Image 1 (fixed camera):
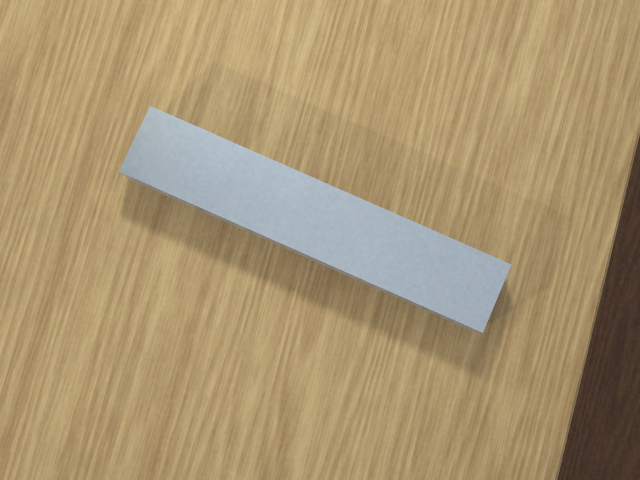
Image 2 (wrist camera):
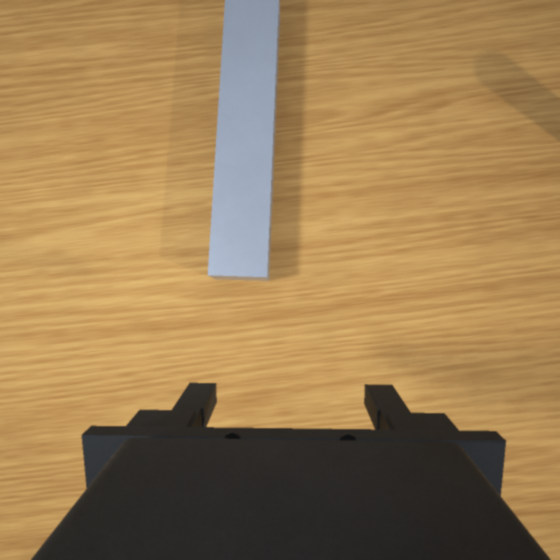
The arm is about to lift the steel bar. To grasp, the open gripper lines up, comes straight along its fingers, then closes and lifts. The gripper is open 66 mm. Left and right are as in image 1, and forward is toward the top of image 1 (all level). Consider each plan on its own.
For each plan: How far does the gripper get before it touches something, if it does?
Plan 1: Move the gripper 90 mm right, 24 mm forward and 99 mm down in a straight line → About 118 mm
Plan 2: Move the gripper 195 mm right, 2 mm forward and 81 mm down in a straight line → About 193 mm
